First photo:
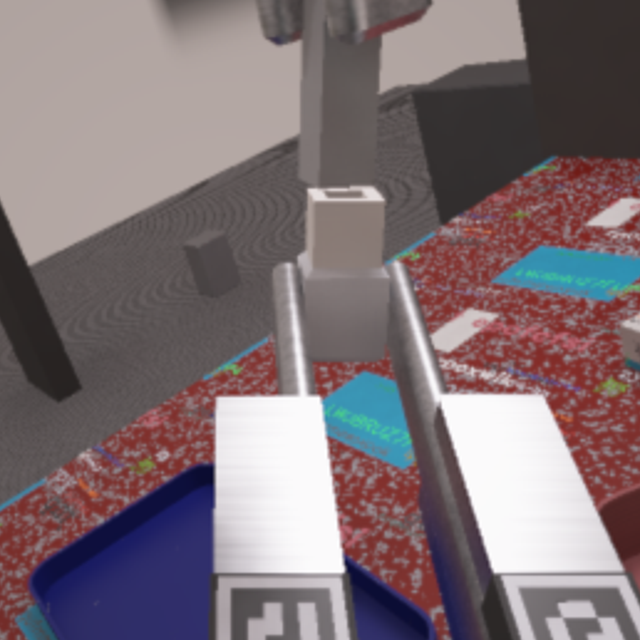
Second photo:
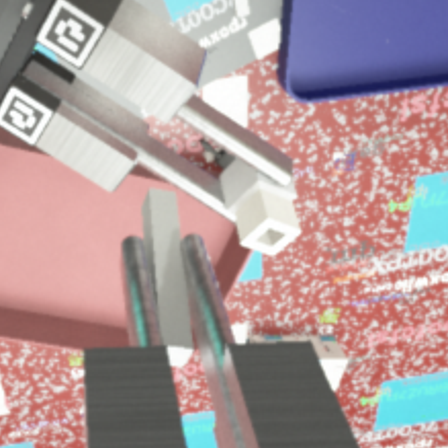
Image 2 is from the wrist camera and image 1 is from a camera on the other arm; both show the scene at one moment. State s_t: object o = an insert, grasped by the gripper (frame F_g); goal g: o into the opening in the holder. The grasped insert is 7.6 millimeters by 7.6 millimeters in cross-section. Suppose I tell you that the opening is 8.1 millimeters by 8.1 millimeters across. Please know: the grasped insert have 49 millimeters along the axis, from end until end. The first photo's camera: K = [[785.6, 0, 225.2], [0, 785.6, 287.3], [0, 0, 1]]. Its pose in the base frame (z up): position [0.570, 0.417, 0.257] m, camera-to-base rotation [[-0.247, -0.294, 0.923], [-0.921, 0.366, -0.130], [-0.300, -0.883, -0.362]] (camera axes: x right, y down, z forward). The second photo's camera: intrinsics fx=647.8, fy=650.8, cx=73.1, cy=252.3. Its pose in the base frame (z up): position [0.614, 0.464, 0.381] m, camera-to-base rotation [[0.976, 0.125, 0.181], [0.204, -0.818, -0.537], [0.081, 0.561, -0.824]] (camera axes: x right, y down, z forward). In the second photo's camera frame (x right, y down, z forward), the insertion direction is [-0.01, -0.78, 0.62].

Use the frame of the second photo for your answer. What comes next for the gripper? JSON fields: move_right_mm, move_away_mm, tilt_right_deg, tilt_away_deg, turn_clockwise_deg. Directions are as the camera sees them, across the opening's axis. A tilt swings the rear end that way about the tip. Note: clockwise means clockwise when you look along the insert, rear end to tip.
{"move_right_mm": 29.8, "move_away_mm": 41.7, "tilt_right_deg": 2, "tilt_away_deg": 2, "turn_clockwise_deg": 15}
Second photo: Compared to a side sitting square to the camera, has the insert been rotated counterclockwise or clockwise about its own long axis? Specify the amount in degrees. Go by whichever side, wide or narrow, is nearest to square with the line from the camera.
Hard to tell from this view: probably between 27° clockwise and 7° counterclockwise. I'd look again from closer, or from another side.
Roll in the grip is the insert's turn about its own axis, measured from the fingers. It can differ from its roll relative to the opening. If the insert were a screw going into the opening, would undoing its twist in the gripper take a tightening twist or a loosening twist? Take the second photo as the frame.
It would take a loosening twist of 13 degrees.
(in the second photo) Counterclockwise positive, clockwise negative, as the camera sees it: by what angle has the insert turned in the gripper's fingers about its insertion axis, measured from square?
-13°
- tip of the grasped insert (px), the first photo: (335,181)
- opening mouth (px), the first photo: (344,194)
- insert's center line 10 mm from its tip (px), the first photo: (338,105)
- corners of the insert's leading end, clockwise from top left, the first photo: (298,177), (350,174), (373,186), (318,189)
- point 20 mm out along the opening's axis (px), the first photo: (349,90)
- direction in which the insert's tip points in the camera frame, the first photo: [0.01, 0.94, 0.34]
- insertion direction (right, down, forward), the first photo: [0.01, 0.95, 0.31]
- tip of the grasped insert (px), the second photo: (158,199)
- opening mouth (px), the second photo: (270,237)
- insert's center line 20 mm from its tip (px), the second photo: (163,255)
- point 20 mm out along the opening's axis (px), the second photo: (284,288)
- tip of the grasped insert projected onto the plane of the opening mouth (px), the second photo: (154,169)
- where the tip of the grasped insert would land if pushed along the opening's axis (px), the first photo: (332,264)
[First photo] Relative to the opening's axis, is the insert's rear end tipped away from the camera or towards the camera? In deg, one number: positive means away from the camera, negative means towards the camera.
-2
